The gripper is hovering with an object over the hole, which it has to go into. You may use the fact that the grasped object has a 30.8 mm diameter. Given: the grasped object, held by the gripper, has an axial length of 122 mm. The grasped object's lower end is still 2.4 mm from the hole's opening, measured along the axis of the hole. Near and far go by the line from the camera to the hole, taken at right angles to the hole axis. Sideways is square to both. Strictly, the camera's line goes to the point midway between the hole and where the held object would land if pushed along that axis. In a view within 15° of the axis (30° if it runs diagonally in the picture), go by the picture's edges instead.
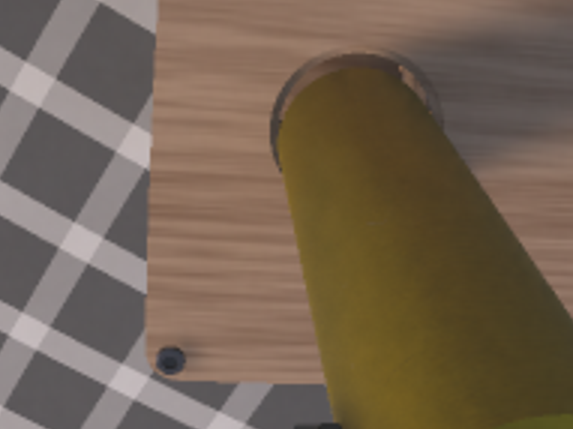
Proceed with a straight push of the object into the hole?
No. Move the object 1.2 mm right and 0.7 mm towards the camera. Then guide it straight in.

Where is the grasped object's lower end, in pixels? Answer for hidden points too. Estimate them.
(354, 139)

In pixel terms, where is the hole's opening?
(357, 130)

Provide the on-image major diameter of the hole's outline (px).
156 px

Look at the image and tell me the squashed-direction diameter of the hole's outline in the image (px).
145 px

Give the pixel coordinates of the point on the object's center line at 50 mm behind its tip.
(399, 243)

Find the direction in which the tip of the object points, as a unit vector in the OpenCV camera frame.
[-0.14, -0.32, 0.94]

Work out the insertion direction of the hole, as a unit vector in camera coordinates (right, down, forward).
[-0.14, -0.32, 0.94]

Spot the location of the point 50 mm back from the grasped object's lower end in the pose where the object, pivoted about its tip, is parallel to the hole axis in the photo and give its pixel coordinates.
(399, 244)

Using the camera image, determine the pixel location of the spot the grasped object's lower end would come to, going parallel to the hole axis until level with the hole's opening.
(353, 135)
